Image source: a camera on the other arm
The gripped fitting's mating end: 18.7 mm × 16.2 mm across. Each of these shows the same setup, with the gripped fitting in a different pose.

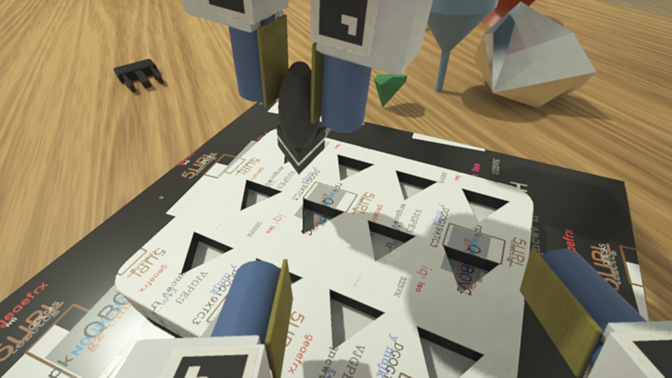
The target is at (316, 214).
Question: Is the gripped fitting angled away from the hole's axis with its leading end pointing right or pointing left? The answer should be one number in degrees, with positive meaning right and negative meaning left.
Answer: -6

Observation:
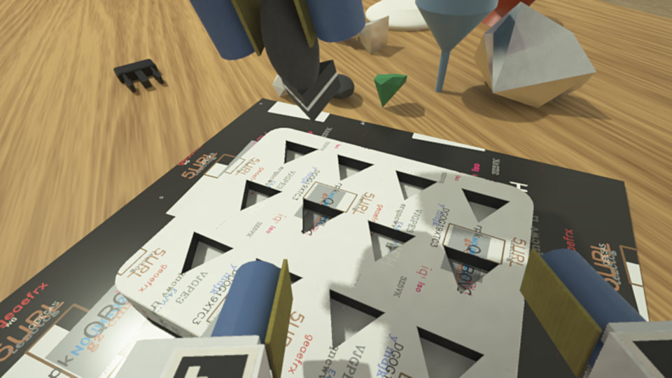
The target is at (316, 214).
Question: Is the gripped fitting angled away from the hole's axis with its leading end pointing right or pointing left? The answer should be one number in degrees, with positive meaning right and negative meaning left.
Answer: 13

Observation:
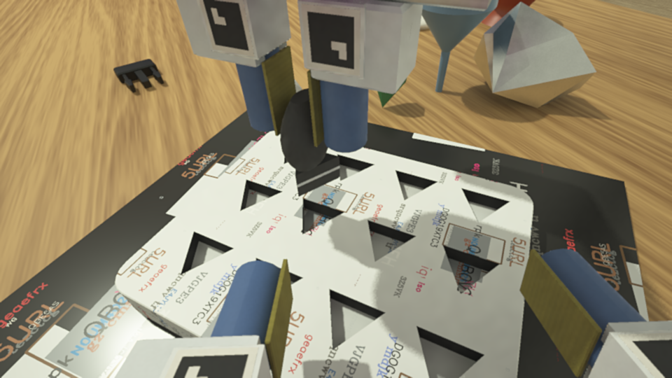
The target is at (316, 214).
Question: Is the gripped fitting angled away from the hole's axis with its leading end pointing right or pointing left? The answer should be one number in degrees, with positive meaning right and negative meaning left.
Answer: 0

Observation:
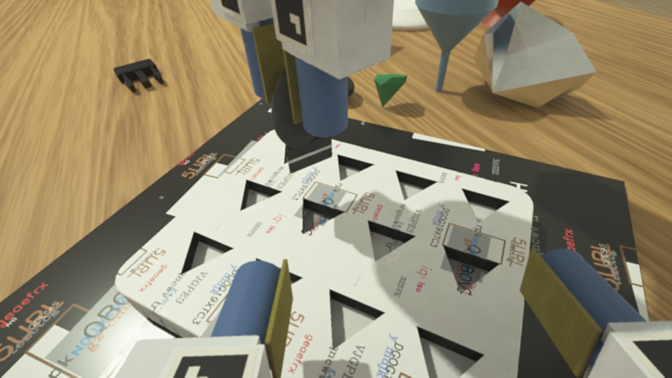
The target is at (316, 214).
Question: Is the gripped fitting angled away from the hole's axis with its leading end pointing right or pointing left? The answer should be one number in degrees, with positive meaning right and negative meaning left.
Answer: 0

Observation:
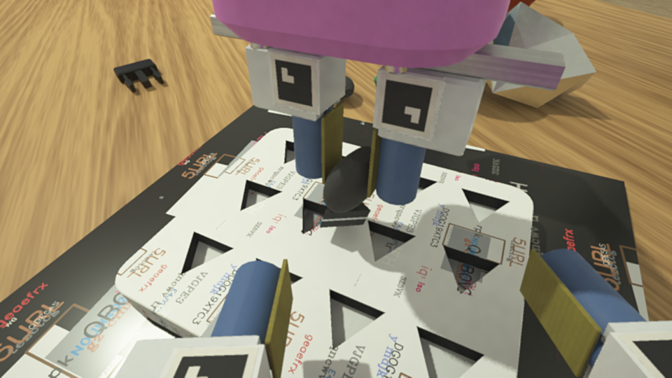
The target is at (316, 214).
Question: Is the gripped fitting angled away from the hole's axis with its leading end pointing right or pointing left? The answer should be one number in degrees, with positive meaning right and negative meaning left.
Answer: -15

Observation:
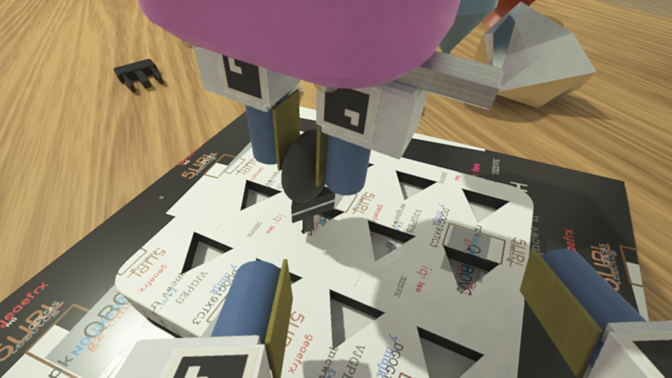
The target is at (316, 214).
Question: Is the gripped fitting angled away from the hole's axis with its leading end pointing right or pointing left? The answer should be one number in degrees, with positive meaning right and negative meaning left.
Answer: -5

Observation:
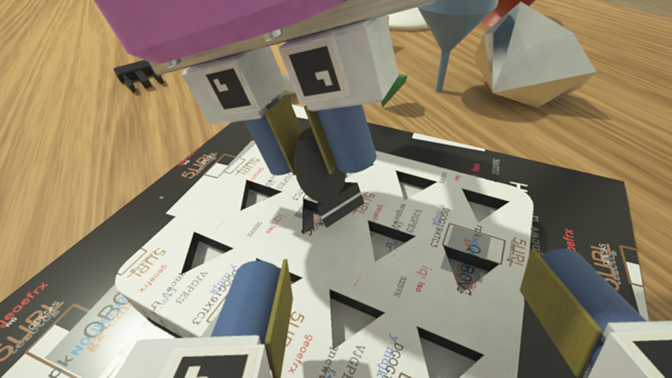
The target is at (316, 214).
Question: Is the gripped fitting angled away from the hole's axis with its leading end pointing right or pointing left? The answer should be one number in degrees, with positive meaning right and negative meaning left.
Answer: 15

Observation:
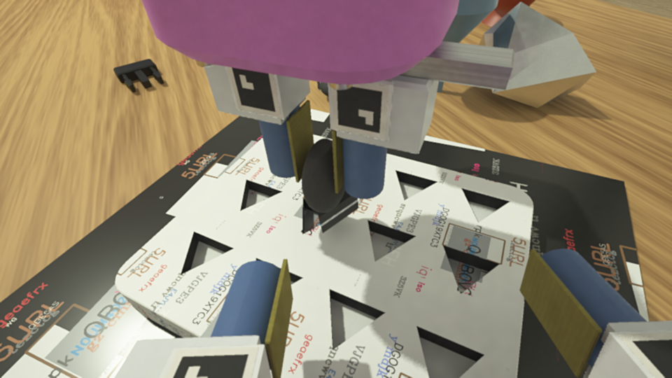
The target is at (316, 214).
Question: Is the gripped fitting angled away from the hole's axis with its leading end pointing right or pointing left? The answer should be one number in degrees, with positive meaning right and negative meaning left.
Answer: 5
